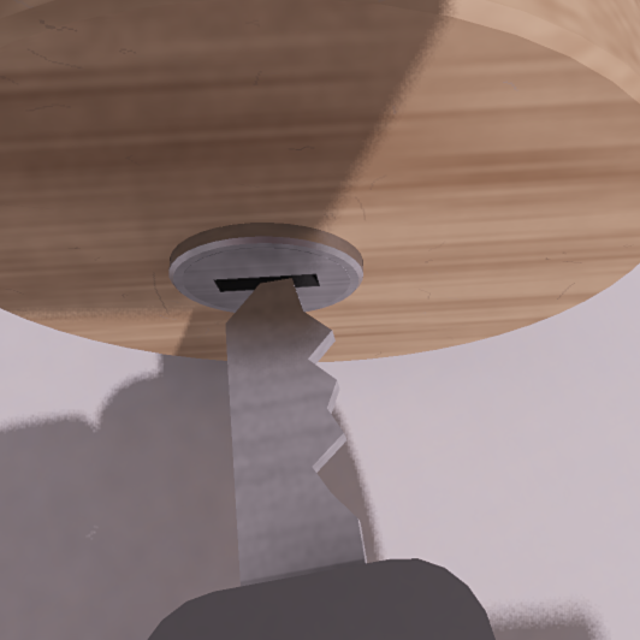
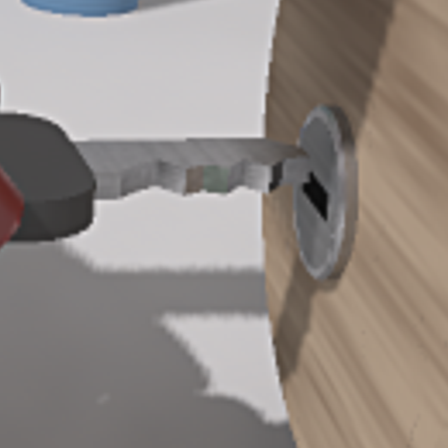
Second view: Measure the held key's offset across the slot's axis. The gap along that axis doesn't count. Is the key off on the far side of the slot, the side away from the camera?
No
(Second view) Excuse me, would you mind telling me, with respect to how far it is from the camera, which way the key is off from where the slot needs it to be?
Too near the camera
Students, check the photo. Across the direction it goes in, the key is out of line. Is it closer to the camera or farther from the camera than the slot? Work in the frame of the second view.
Closer
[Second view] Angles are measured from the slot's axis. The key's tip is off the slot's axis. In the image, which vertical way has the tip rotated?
Up
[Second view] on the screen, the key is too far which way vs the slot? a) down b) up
b
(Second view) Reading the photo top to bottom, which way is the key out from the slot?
Toward the top
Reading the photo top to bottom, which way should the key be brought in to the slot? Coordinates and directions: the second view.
Toward the bottom
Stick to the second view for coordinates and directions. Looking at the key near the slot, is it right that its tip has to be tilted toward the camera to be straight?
Yes
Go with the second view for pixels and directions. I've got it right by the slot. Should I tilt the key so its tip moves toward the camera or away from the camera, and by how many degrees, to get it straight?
Tip toward the camera, 6°
